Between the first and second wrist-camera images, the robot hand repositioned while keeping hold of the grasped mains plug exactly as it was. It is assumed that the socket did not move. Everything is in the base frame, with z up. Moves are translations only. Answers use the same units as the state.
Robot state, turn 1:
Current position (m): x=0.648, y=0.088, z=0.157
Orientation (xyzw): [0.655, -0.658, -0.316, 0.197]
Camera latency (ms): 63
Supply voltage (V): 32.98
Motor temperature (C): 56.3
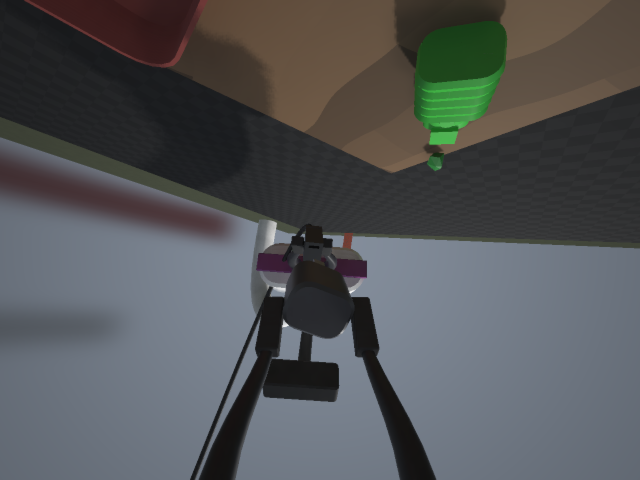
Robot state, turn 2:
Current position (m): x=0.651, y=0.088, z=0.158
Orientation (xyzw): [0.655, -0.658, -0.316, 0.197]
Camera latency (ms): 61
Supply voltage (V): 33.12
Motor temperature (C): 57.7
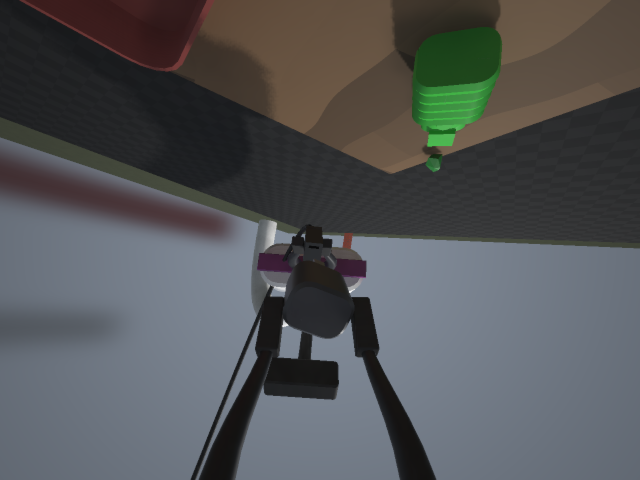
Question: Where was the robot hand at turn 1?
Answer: x=0.648, y=0.088, z=0.157
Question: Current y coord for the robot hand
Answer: 0.088 m
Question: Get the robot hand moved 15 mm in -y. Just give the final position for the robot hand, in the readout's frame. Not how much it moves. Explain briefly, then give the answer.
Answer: Now at x=0.651, y=0.088, z=0.158
Move by x=0.000, y=-0.015, z=0.000
x: 0.651 + 0.000 = 0.651
y: 0.088 - 0.015 = 0.073
z: 0.158 + 0.000 = 0.158
Answer: x=0.651, y=0.073, z=0.158
